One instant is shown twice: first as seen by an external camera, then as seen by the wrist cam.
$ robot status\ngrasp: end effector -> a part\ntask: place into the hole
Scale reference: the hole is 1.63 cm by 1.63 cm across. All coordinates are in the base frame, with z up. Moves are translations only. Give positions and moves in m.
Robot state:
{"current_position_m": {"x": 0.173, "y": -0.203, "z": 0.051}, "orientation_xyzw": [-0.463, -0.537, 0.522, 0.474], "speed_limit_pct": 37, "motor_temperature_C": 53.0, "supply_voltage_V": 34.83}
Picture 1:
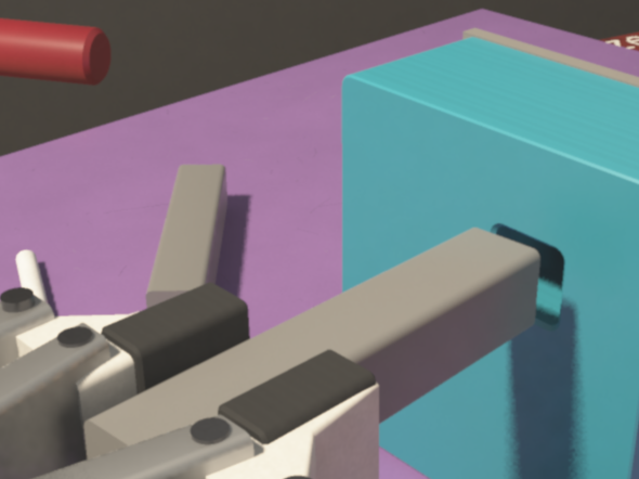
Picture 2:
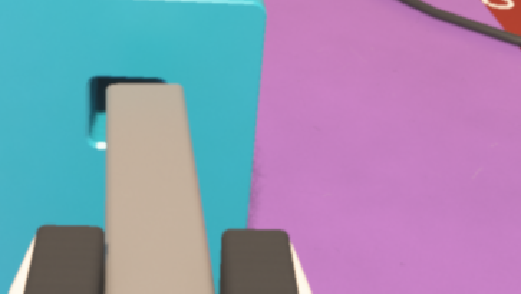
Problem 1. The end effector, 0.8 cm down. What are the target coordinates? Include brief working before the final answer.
Now at {"x": 0.173, "y": -0.203, "z": 0.051}
Move by {"x": 0.000, "y": 0.000, "z": -0.008}
x: 0.173 + 0.000 = 0.173
y: -0.203 + 0.000 = -0.203
z: 0.051 - 0.008 = 0.043
Final answer: {"x": 0.173, "y": -0.203, "z": 0.043}
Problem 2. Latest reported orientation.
[-0.463, -0.537, 0.522, 0.474]
